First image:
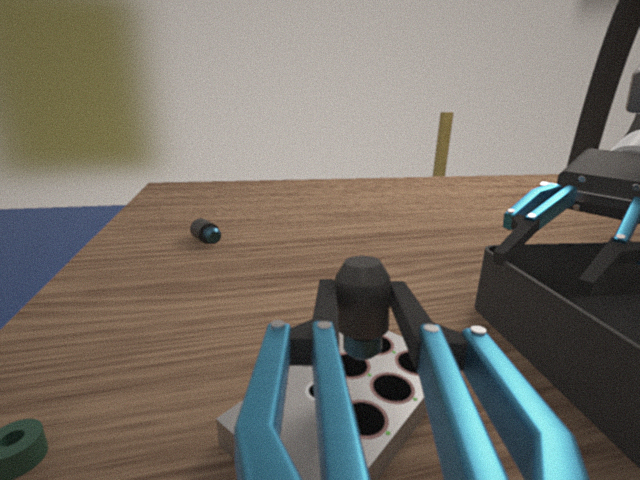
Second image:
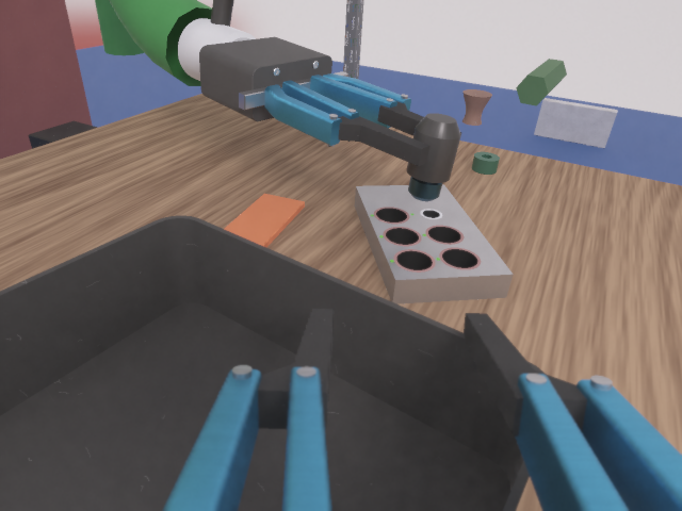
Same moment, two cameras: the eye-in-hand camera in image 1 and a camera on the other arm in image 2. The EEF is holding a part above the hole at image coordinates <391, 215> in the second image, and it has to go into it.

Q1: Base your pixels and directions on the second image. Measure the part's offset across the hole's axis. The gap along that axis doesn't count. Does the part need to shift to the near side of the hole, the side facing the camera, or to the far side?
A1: far

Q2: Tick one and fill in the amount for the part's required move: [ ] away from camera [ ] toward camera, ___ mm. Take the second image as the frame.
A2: Away from camera, 10.5 mm

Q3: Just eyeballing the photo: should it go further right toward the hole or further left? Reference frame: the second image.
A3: It should go further left.

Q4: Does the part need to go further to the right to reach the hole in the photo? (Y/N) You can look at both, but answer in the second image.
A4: N

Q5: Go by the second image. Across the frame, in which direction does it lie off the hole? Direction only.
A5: right

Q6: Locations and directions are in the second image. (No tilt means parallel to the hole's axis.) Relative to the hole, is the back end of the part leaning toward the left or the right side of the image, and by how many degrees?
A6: Toward the right side, 4.3 degrees
